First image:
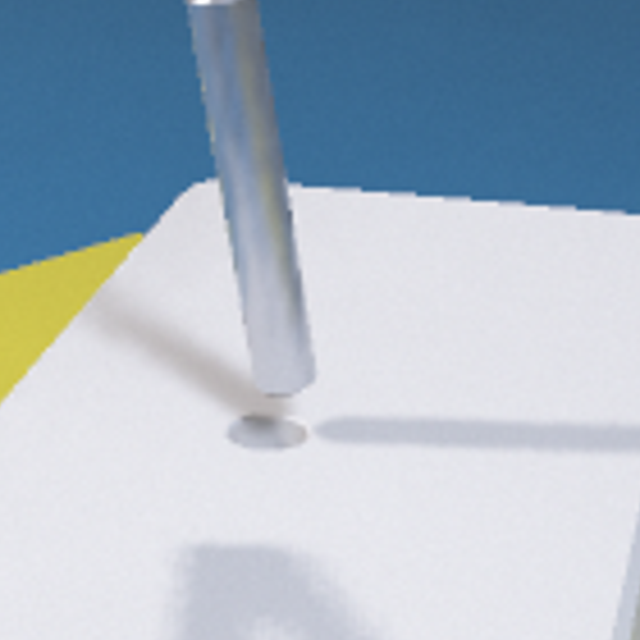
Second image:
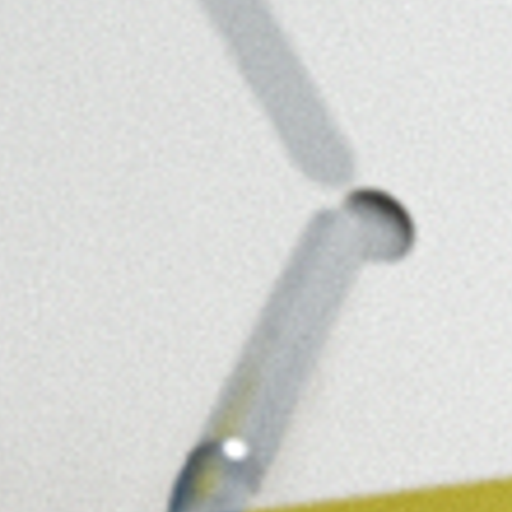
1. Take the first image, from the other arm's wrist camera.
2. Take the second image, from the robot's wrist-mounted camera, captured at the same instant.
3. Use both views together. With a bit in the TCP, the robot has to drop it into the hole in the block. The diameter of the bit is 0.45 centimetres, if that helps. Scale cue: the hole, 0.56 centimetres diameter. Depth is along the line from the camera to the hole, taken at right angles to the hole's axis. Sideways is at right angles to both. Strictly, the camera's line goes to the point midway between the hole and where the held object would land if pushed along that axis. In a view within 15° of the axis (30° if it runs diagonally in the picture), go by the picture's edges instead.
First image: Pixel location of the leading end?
[286, 383]

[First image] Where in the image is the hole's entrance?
[268, 431]

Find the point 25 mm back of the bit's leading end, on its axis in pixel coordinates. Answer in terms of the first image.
[229, 47]

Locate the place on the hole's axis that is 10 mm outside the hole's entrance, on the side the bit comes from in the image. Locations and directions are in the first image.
[267, 299]

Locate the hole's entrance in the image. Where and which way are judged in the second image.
[373, 226]

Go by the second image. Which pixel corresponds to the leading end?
[339, 233]

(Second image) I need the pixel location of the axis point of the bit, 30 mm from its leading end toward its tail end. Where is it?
[218, 482]

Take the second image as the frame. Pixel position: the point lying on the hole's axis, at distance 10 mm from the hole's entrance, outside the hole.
[317, 286]

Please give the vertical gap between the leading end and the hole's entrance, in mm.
4 mm

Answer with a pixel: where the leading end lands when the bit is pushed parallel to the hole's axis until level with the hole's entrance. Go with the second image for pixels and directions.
[358, 212]

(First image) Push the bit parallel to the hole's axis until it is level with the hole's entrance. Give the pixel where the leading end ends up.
[286, 429]

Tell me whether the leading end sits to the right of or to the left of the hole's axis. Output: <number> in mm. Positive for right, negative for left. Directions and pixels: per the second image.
-1

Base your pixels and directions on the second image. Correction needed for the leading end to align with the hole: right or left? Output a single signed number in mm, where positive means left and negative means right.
-1

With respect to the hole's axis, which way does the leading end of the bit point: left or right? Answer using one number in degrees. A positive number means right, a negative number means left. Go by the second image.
-9
